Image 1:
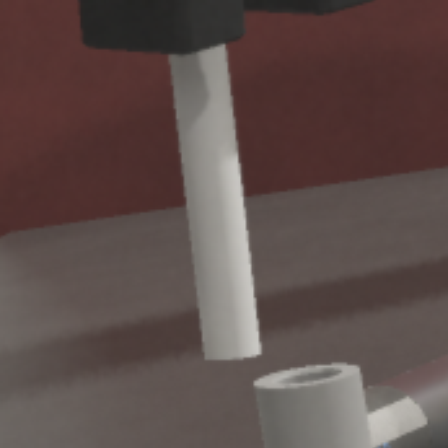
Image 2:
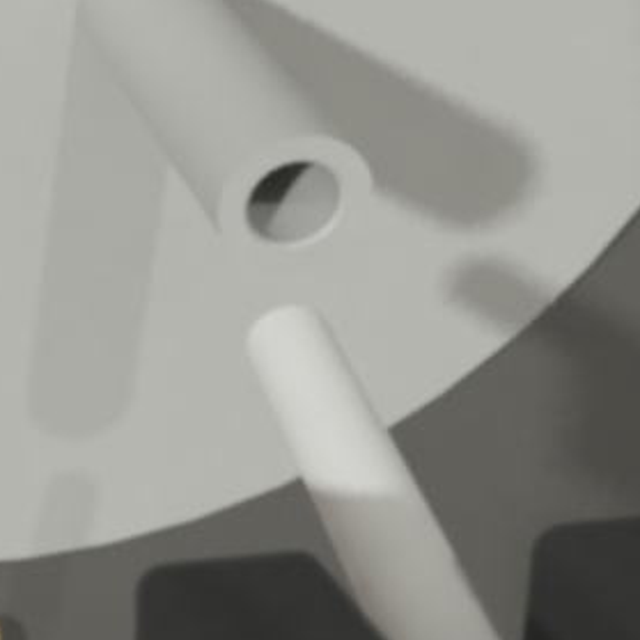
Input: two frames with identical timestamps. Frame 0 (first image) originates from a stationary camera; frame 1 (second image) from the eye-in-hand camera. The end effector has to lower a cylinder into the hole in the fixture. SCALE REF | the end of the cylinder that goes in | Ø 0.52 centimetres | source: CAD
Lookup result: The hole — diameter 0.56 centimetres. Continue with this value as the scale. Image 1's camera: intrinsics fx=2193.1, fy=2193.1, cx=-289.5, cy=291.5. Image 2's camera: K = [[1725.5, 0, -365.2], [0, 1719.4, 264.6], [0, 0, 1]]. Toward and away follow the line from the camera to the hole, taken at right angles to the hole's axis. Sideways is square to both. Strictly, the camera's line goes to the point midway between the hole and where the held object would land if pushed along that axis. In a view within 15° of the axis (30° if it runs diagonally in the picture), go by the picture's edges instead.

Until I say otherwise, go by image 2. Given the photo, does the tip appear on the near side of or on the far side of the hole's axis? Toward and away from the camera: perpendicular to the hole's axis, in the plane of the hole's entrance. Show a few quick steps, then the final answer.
Image 2: tip at (288, 341), hole at (295, 205)
Image 1: tip at (232, 356), hole at (306, 376)
Let g be the gap along the axis, d the offset away from image 2's camera, and s the offset to the right in image 2
s ≈ -5.0 mm
In image 2 it looks 6.7 mm out along the axis: 0.57 g + 0.82 d + 0.03 s = 6.7
In image 1 it looks 2.8 mm out along the axis: 0.98 g + 0.03 d - 0.18 s = 2.8
Solving: g = 1.7 mm, d = 7.2 mm
So: Far side
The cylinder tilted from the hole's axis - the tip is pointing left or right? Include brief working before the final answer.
Tip at (288, 341)
20 mm back along its center line: (390, 546)
If it were straight, that would be at (422, 542)
The difference has a component of 28.1 px left
At about 19.84 px/mm, that's 28.1 / 19.84 = 1.4 mm
Its tail end leans asin(1.4 / 20) = 4° that way, so its tip points right
So: Right
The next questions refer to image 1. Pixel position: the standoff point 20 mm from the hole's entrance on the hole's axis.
(270, 158)
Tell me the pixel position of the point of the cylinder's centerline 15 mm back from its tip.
(214, 197)
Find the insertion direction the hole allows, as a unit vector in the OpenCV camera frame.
[0.19, 0.98, 0.10]
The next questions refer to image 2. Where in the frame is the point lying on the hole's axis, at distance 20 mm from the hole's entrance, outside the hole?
(434, 385)
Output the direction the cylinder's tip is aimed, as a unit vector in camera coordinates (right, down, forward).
[0.06, -0.50, 0.86]
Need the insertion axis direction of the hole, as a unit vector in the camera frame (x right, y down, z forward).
[-0.02, -0.49, 0.87]
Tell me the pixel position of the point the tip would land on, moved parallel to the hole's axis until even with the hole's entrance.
(278, 326)
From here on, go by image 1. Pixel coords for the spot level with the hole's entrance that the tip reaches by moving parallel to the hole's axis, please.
(235, 374)
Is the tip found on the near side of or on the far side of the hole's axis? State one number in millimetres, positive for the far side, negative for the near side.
6.1
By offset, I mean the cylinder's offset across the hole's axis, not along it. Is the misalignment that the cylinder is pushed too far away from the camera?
Yes
